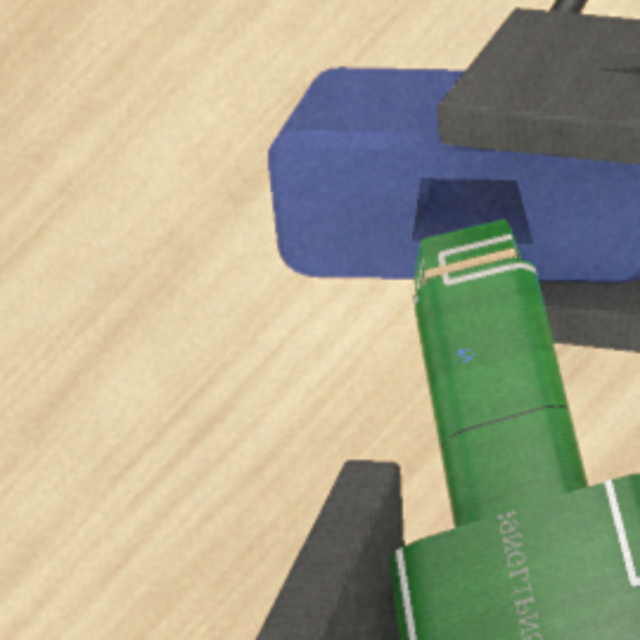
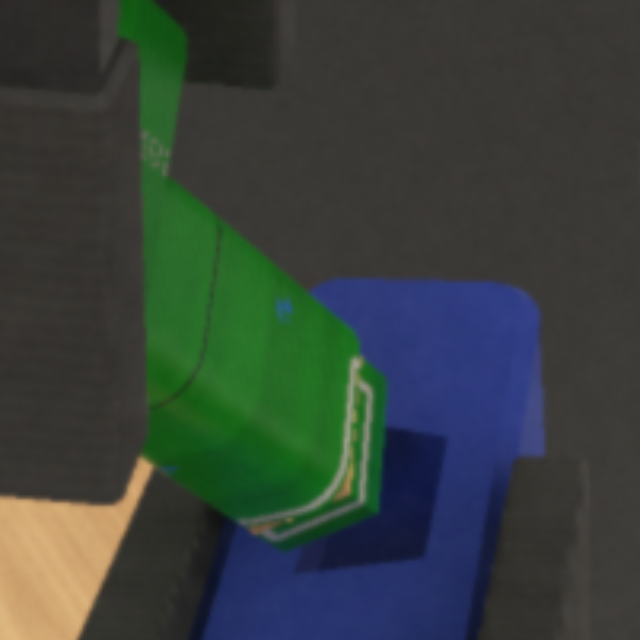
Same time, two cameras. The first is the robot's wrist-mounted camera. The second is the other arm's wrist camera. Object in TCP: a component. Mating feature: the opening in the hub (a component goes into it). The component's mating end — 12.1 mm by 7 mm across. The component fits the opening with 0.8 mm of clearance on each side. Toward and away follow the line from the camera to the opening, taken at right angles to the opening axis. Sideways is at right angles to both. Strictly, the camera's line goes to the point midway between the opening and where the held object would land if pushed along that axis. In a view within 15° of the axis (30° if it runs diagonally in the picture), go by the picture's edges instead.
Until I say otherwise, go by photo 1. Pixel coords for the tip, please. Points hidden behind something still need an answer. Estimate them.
x=465, y=246
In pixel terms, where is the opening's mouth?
x=470, y=211
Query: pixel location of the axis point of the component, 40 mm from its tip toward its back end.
x=540, y=594
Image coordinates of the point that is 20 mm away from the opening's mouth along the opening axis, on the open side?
x=425, y=323
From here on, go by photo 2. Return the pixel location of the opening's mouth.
x=376, y=494
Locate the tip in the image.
x=340, y=456
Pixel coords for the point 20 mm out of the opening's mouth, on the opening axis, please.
x=357, y=269
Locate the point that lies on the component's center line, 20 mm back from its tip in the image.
x=180, y=336
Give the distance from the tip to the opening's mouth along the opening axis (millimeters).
3.4 mm
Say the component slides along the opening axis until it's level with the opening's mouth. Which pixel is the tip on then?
x=343, y=493
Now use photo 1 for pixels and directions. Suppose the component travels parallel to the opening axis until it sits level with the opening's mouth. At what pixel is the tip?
x=472, y=228
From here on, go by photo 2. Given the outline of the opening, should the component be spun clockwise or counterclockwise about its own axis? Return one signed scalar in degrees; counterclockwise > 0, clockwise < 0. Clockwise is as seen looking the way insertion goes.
0
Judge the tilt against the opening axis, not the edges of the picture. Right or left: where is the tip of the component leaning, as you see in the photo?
right
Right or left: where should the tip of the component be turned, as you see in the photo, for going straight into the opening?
left
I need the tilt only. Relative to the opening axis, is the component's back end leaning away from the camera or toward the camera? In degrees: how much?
Toward, 16 degrees
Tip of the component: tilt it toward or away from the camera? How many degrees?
Toward, 16°
